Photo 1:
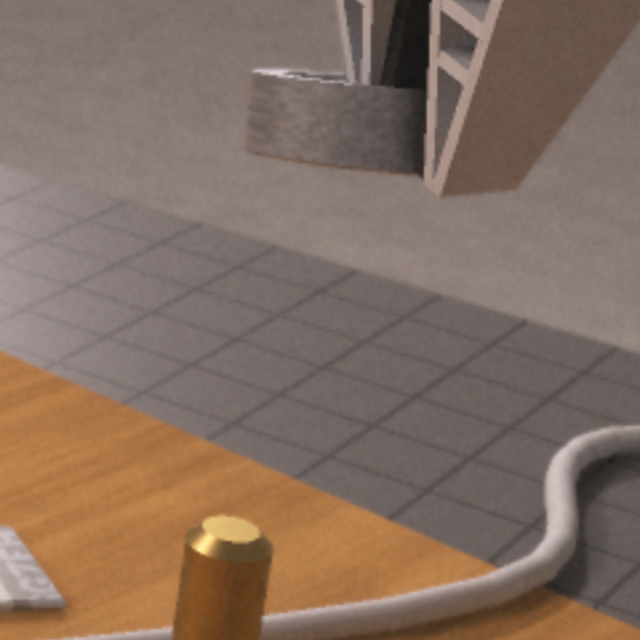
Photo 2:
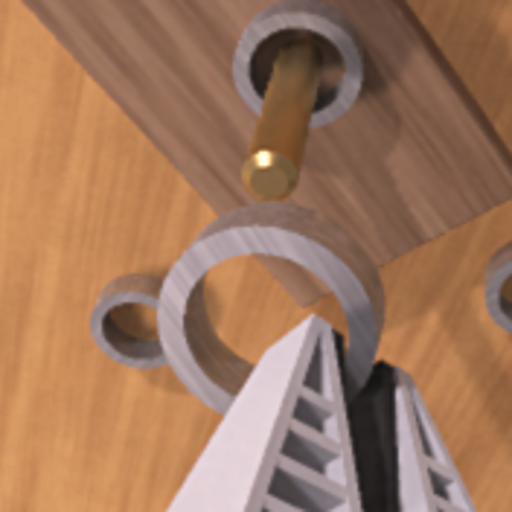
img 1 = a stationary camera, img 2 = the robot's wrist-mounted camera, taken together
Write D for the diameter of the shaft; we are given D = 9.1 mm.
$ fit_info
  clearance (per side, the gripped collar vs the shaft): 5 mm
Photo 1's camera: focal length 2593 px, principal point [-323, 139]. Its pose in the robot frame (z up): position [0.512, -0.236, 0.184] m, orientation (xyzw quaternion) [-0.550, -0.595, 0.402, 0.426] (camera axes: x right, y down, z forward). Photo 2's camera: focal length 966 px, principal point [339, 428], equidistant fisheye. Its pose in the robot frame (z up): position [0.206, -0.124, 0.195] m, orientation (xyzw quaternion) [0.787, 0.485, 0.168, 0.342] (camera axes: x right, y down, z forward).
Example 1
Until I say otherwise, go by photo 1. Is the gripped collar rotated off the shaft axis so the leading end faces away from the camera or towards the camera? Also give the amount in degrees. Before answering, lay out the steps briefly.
If it were straight, the gripped collar would be seen about 73° from end-on
It's seen about 86° from end-on
Its back end leans 86 - 73 = 13° away from the camera, so its leading end points towards the camera
Answer: Towards, 13°
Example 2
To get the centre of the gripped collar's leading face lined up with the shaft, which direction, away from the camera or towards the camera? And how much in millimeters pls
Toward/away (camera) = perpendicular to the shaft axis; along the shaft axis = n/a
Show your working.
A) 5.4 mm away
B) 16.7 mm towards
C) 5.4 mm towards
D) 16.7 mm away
Photo 1: leading end at [370, 162], shaft at [231, 528]
Photo 2: leading end at [280, 302], shaft at [268, 181]
Let g be the gap along the axis, d the offset away from photo 1's camera, and s the offset to the right in photo 1
s ≈ 8.3 mm
In photo 1 it looks 38.6 mm out along the axis: 0.9 g + 0.43 d - 0.01 s = 38.6
In photo 2 it looks 13.6 mm out along the axis: 0.52 g - 0.75 d - 0.41 s = 13.6
Solving: g = 40.4 mm, d = 5.4 mm
Answer: C
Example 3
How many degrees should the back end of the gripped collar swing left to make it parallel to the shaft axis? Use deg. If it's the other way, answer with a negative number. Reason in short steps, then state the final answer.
Leading end at [370, 162]
10 mm back along its center line: [381, 64]
If it were straight, that would be at [385, 68]
The difference has a component of 4.6 px left
At about 10.29 px/mm, that's 4.6 / 10.29 = 0.4 mm
Its back end leans asin(0.4 / 10) = 2° that way, so its leading end points right
Answer: -2
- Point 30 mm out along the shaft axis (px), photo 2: [240, 295]
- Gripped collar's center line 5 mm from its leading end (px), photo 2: [271, 320]
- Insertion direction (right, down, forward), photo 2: [0.07, -0.70, 0.71]
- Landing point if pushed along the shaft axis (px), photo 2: [311, 143]
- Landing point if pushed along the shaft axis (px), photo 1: [314, 522]
